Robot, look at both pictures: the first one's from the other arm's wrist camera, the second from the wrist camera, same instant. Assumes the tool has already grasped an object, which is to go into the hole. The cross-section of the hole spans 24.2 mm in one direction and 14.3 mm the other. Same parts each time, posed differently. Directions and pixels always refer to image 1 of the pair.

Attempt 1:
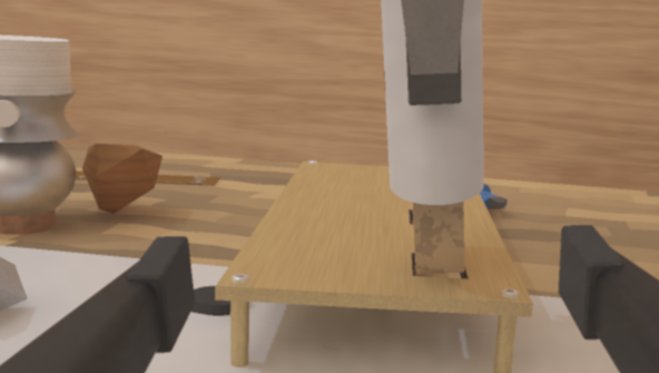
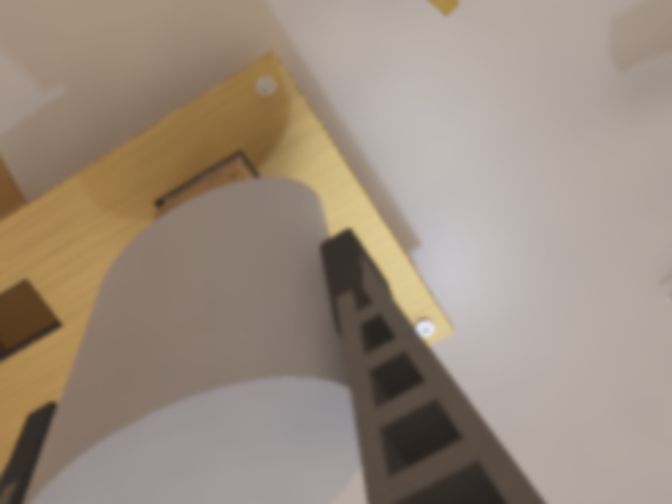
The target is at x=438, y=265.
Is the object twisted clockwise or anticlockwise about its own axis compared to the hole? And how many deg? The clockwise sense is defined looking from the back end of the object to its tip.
0°

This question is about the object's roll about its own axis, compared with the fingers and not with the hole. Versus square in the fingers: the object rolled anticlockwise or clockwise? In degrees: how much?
0°

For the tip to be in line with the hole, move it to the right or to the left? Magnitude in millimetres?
0.0 mm

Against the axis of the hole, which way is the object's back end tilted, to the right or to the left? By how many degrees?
Left, 6°

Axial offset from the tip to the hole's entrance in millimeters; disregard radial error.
1.3 mm

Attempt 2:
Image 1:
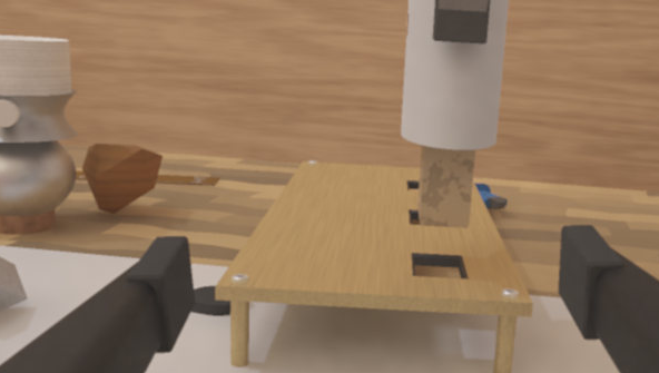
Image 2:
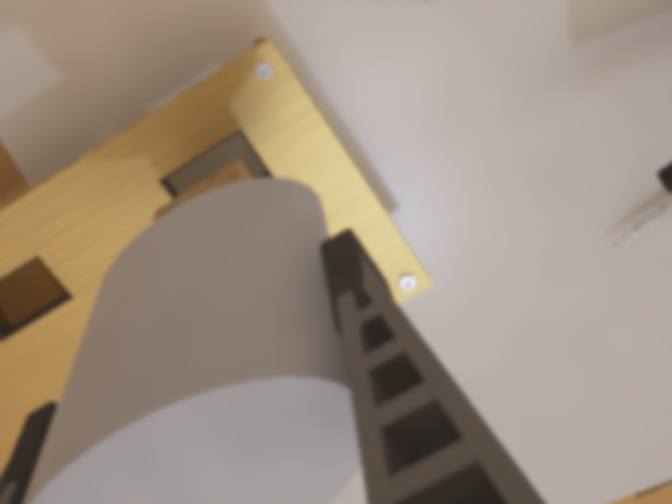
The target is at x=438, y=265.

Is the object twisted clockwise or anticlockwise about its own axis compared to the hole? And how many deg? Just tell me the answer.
0°

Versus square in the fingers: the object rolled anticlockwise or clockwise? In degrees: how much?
0°

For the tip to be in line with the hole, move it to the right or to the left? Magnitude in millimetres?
0.0 mm

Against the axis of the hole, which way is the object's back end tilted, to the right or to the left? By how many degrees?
0°

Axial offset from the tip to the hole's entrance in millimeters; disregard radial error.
14.6 mm

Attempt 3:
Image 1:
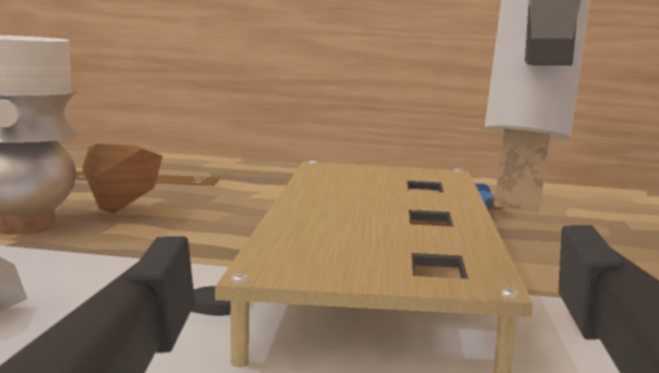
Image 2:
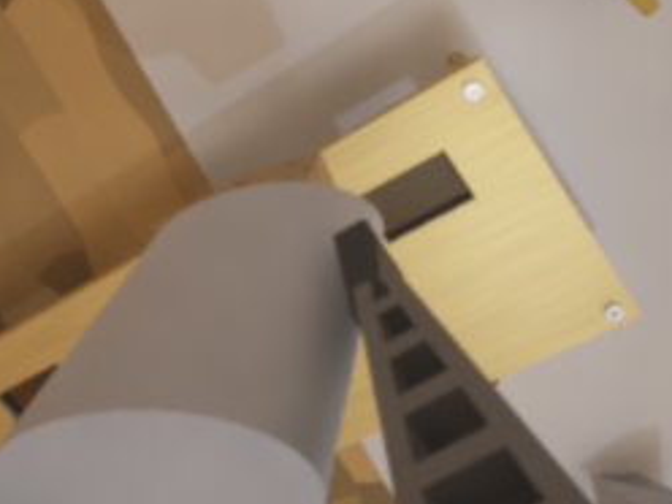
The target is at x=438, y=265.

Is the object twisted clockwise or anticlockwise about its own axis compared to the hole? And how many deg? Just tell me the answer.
Clockwise, 10°

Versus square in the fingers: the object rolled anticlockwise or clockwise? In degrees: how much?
Clockwise, 9°

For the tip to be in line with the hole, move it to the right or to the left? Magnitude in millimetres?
Left, 22.7 mm

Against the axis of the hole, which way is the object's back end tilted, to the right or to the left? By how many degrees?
Right, 3°

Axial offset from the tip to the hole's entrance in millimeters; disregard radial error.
14.4 mm

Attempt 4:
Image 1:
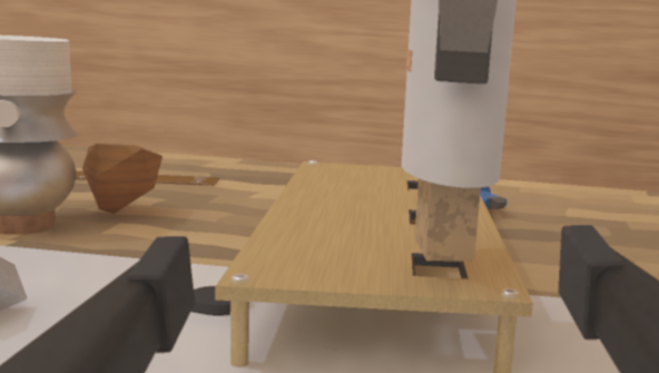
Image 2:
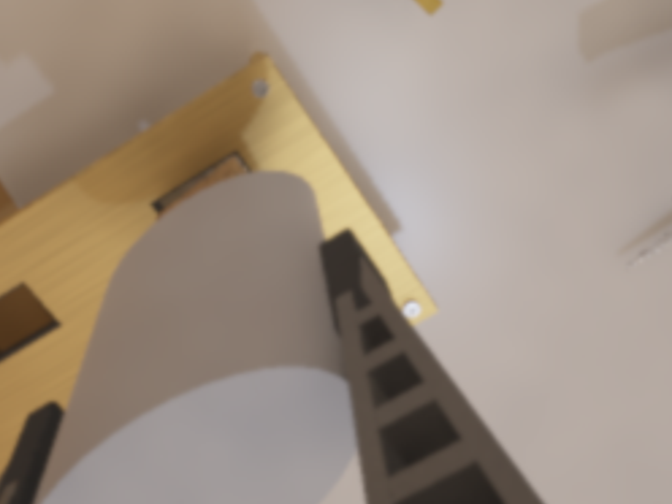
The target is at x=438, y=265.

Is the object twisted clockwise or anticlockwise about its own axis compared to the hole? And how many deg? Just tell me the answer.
Anticlockwise, 6°

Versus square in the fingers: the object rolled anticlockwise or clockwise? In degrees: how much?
Anticlockwise, 6°

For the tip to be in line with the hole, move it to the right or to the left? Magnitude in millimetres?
Left, 1.1 mm

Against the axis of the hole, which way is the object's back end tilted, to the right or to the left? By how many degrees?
0°

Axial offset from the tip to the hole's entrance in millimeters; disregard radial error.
5.1 mm
